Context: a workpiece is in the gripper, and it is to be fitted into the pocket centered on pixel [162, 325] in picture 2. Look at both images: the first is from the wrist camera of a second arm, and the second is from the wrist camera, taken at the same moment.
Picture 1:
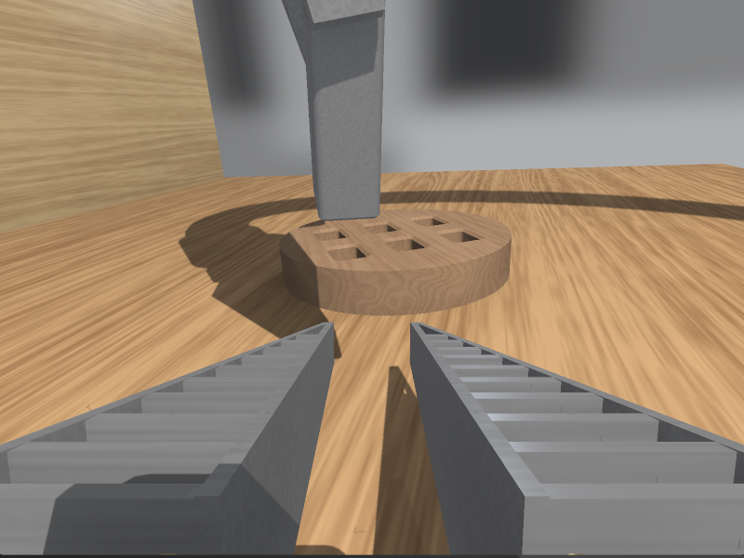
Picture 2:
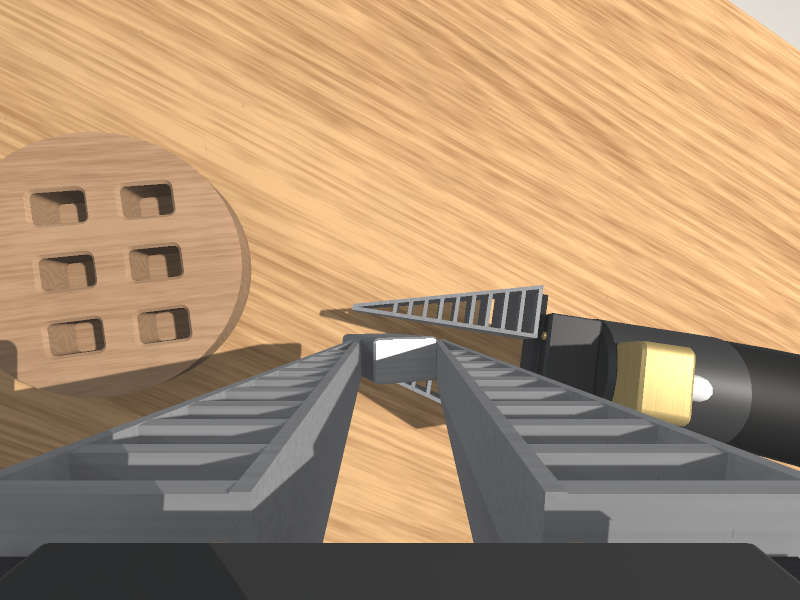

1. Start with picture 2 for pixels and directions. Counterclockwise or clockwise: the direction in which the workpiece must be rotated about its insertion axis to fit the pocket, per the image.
counterclockwise
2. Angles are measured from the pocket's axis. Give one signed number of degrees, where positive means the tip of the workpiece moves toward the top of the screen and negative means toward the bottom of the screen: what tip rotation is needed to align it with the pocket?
2
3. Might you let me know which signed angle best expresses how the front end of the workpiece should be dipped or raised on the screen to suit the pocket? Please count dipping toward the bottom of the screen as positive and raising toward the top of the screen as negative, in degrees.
-2°
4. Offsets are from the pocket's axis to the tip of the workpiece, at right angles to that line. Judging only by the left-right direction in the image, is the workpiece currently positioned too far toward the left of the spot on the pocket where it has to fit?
No
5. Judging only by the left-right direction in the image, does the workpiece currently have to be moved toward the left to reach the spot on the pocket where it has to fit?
Yes
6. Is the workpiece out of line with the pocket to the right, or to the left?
right
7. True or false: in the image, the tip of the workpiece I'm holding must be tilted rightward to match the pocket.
True
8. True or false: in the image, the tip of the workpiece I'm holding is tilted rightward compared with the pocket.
False
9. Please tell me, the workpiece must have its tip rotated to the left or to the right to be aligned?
To the right.
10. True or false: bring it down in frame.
False
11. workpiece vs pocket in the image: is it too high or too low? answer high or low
low
